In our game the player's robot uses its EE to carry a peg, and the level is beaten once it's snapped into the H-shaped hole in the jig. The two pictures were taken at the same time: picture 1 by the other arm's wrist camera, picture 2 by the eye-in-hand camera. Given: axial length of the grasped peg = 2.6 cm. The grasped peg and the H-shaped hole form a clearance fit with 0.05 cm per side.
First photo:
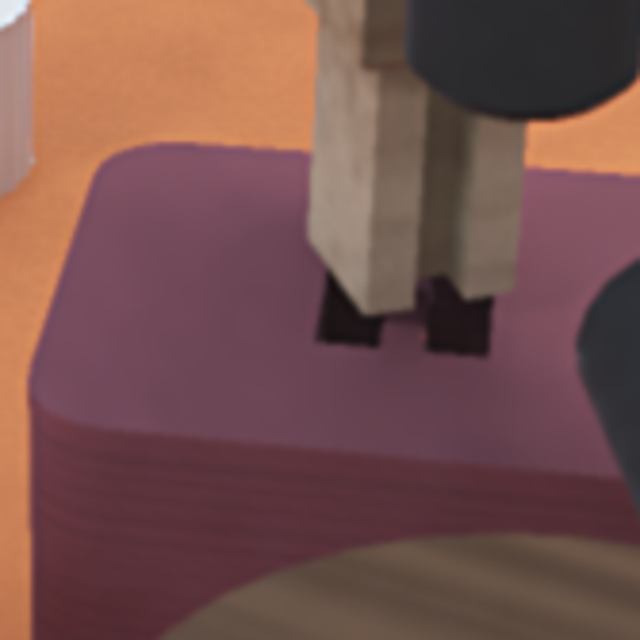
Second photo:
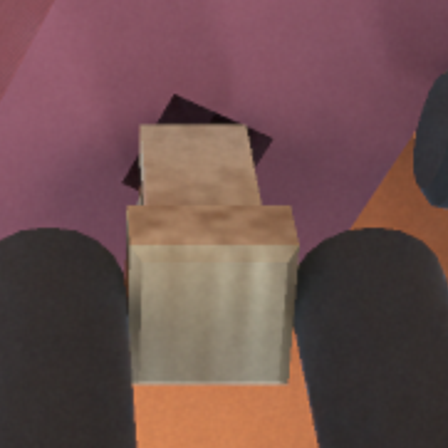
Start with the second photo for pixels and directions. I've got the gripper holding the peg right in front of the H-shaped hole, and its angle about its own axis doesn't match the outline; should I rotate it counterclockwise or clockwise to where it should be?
Rotate it 26° clockwise.
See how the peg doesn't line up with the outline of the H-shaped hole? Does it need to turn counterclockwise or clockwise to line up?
clockwise
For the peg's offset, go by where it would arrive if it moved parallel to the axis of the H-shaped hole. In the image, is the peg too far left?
Yes
